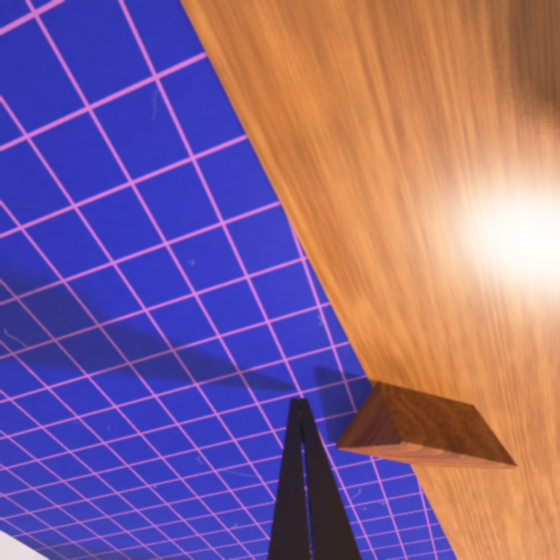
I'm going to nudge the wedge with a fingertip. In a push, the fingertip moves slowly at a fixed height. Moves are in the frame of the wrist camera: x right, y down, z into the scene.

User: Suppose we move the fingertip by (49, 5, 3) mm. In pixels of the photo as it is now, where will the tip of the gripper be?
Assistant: (394, 408)

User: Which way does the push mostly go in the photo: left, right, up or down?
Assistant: right

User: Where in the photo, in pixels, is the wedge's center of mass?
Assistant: (417, 435)

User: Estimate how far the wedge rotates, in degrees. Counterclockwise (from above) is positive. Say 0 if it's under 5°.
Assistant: -13
